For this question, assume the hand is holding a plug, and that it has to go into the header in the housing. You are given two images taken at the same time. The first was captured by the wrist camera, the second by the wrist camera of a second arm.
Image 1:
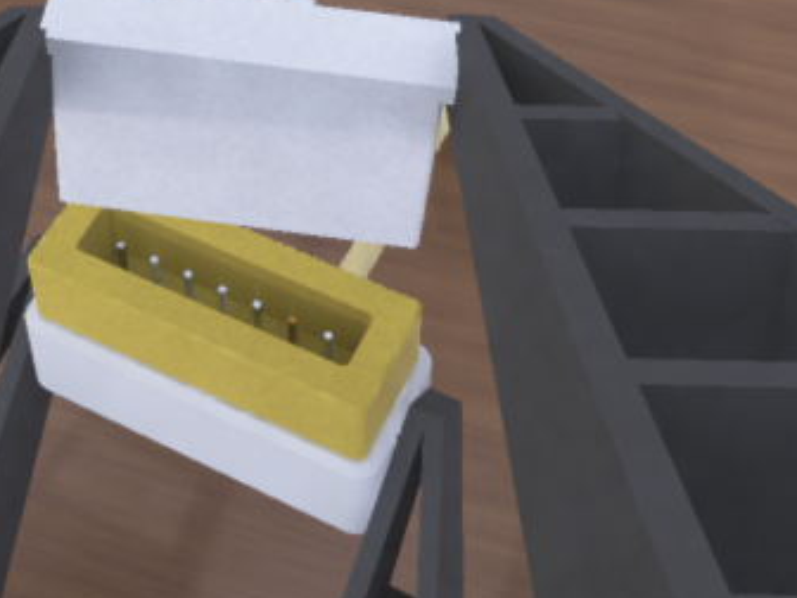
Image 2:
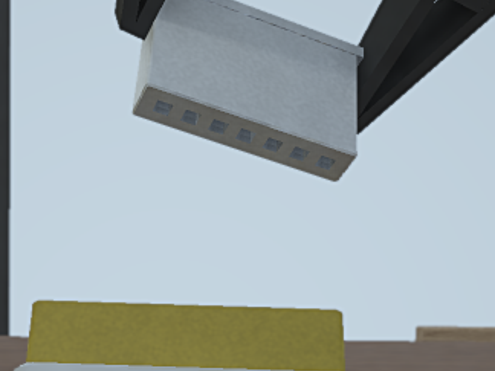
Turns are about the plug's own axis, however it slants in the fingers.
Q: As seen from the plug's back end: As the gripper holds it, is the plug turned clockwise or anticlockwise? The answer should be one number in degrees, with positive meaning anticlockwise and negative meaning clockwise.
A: -6.8
